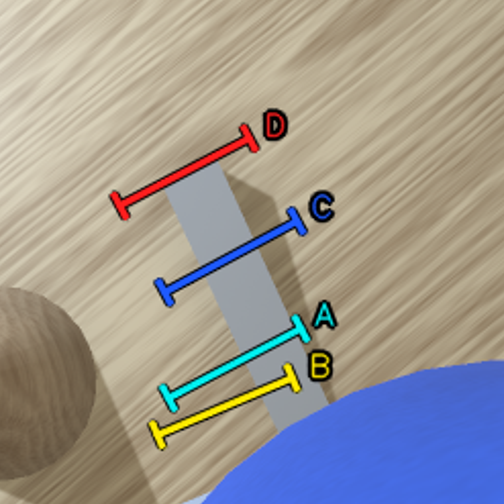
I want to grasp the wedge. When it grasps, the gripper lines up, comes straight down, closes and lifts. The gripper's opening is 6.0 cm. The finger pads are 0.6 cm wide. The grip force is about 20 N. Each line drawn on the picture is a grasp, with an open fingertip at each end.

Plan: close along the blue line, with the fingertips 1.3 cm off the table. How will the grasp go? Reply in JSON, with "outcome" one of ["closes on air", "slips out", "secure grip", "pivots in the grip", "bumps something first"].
{"outcome": "secure grip"}
